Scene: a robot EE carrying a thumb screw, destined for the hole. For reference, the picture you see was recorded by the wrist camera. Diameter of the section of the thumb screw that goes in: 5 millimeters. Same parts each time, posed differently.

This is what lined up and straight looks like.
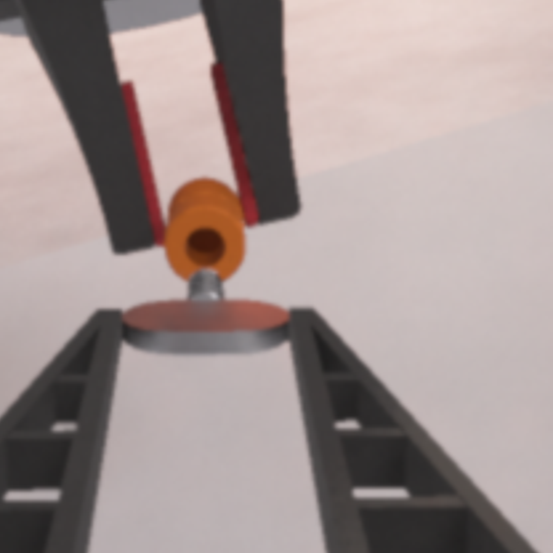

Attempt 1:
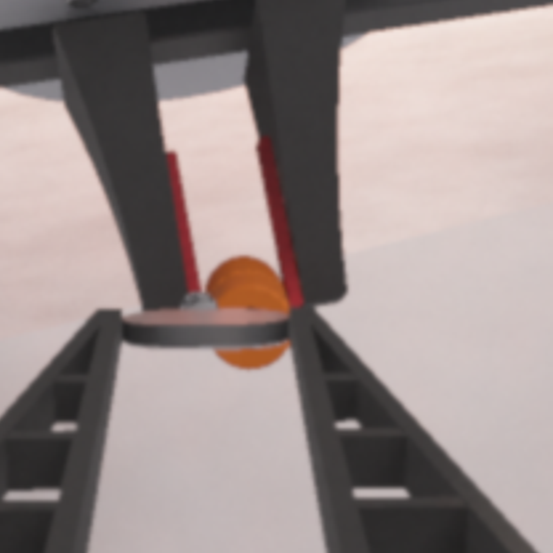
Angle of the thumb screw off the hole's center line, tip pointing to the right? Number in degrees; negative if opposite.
-2

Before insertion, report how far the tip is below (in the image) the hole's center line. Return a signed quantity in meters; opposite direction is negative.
-0.0047

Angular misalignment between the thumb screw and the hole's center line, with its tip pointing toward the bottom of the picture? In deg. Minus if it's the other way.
6

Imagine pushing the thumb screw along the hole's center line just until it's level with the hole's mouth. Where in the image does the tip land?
(198, 296)

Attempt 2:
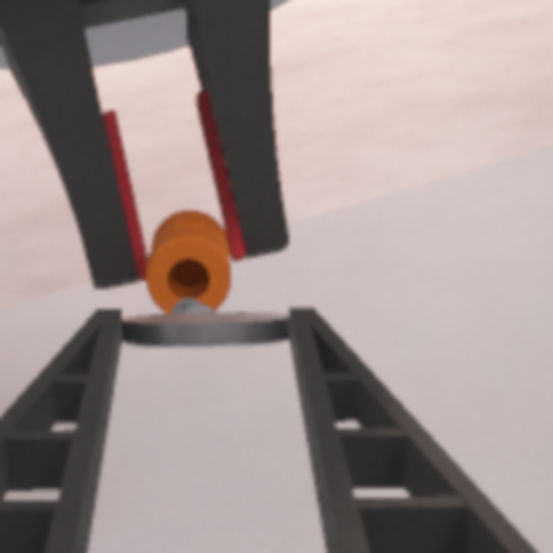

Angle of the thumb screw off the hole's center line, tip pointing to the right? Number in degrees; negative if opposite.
-7

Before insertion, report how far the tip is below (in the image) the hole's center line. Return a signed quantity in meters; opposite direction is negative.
0.0022

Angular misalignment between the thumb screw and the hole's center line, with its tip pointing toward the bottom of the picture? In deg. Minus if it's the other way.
9

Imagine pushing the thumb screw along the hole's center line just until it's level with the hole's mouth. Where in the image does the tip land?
(189, 294)

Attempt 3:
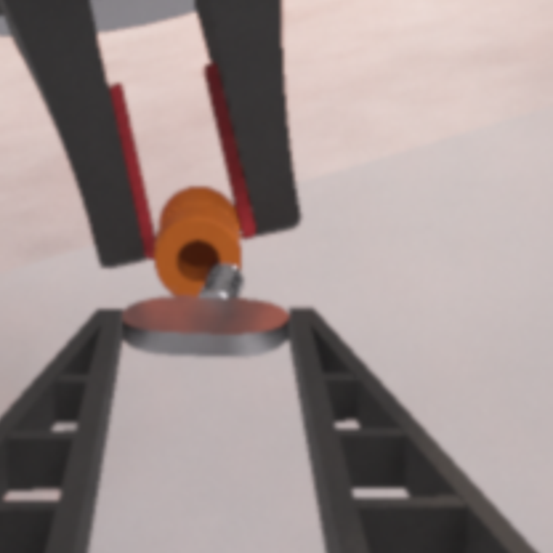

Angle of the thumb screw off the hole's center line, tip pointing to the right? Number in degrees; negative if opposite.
9

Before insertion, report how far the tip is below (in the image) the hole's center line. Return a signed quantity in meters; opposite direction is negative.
0.0008

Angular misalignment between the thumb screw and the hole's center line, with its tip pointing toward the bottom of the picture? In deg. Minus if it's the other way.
-2

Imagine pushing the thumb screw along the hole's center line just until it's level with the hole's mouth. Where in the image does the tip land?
(225, 266)

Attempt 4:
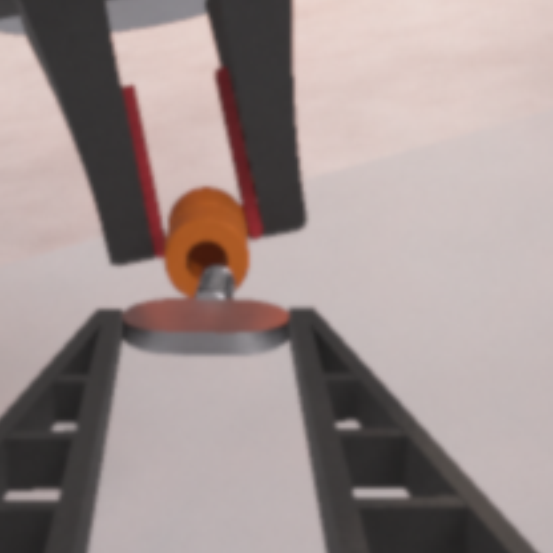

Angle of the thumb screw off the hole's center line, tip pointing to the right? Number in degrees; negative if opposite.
5

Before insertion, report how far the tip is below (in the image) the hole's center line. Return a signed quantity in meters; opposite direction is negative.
-0.0002

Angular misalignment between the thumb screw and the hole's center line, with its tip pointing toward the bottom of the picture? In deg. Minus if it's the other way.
-1

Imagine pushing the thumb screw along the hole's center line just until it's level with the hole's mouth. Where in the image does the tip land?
(216, 259)

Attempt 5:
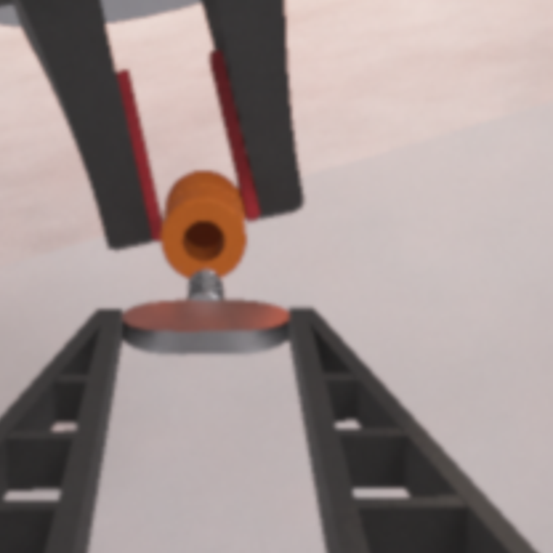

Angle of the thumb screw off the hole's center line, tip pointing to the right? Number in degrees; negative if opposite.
0

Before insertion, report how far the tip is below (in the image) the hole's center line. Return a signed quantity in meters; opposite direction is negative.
0.0032

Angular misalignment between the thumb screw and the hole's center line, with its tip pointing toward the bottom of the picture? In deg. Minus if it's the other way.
0

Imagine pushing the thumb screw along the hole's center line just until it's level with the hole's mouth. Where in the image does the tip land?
(205, 263)

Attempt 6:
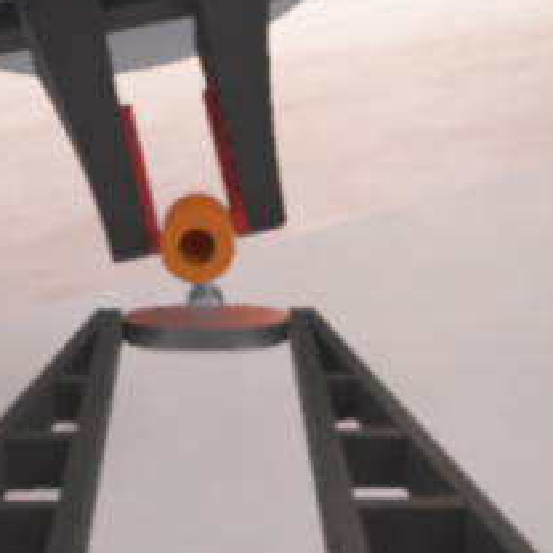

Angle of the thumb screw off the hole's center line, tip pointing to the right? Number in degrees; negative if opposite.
0

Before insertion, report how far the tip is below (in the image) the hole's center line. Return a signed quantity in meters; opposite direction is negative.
0.0007

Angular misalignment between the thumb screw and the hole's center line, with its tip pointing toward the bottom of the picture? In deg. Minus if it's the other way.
0

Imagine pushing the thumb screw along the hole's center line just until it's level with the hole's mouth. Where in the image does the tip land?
(205, 251)

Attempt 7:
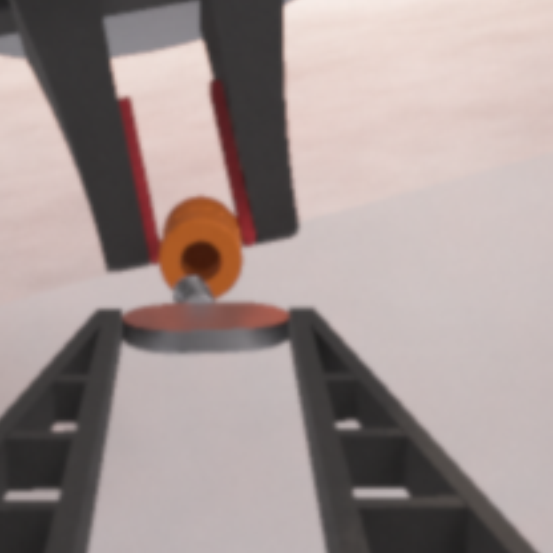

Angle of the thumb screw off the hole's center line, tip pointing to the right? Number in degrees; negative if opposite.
-6

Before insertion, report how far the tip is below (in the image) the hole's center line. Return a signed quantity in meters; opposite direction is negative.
0.0009

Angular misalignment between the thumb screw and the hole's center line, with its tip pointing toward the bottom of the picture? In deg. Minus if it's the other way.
0

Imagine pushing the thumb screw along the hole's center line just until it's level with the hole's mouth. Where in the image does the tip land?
(191, 267)
